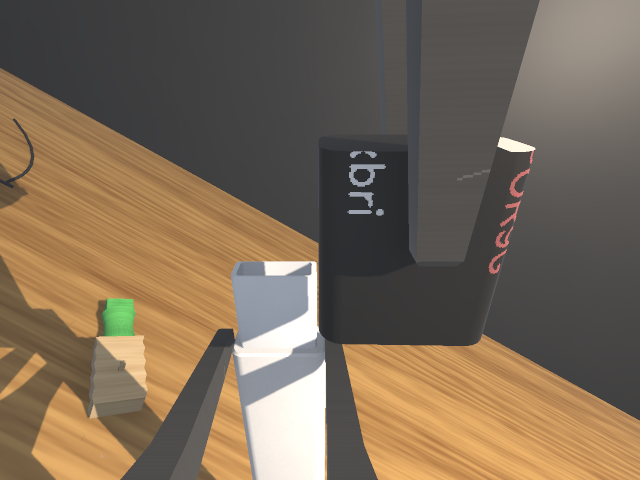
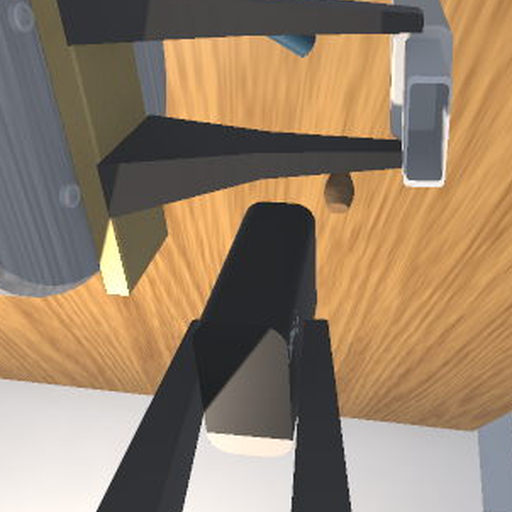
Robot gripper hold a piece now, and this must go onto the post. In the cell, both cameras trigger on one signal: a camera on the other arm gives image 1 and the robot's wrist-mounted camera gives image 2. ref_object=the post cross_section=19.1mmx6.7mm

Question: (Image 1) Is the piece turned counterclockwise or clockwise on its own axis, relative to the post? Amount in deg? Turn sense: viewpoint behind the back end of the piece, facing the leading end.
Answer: clockwise, 1.2°
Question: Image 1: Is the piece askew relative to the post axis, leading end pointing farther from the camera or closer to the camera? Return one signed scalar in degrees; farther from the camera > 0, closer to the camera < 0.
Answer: 0.0
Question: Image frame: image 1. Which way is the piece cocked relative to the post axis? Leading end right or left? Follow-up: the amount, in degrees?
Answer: 0.0°
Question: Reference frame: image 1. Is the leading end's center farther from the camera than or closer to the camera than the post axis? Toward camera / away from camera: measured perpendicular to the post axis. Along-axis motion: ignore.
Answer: closer
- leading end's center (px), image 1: (395, 319)
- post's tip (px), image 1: (274, 268)
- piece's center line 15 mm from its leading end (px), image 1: (406, 233)
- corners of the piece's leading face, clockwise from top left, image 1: (319, 296), (459, 297), (489, 348), (317, 345)
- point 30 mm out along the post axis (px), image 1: (265, 132)
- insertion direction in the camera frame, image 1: [0.00, 0.90, 0.44]
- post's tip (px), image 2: (426, 134)
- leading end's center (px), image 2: (282, 261)
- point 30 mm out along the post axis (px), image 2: (441, 250)
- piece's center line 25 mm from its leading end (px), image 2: (248, 380)
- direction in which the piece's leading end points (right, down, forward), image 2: [0.10, -0.45, 0.89]
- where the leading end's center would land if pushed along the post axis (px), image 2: (287, 244)
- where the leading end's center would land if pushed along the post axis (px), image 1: (392, 343)
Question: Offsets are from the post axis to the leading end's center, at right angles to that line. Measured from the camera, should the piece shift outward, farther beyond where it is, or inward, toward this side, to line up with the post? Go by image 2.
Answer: Inward
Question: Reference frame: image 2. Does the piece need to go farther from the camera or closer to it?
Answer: Closer to the camera, by 24.7 mm.
